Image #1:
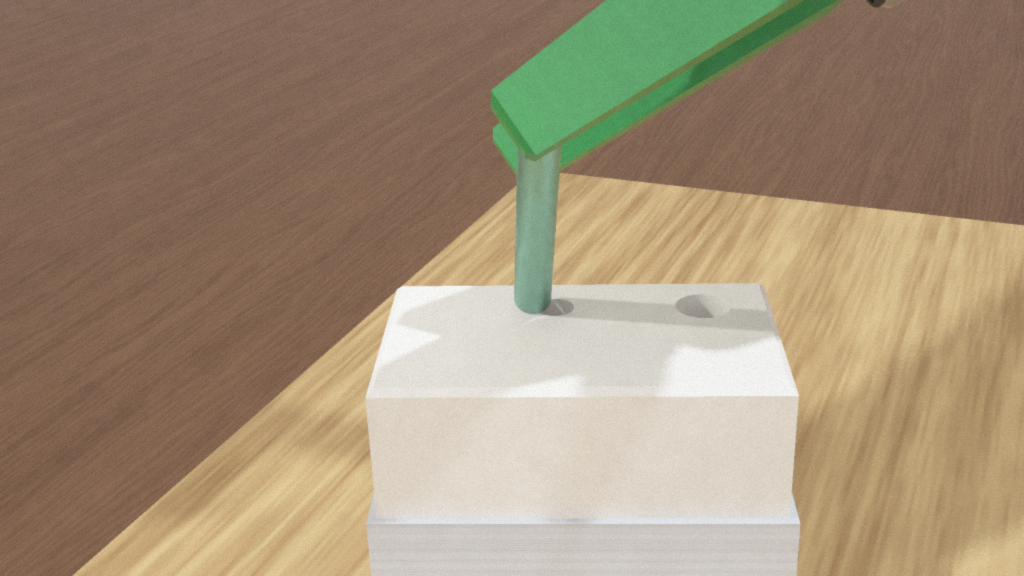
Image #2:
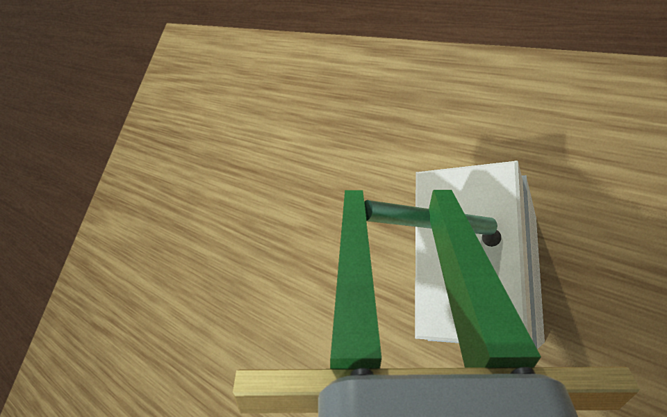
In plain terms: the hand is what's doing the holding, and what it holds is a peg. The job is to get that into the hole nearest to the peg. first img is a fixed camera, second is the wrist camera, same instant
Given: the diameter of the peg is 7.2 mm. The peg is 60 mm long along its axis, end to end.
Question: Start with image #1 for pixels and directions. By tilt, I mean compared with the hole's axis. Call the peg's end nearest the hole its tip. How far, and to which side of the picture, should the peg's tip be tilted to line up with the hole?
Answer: 2.5° to the right
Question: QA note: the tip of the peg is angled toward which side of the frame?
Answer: Left
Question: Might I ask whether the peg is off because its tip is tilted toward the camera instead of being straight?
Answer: No
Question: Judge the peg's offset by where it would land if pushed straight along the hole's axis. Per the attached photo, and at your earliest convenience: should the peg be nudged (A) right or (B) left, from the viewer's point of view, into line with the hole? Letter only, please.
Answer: A
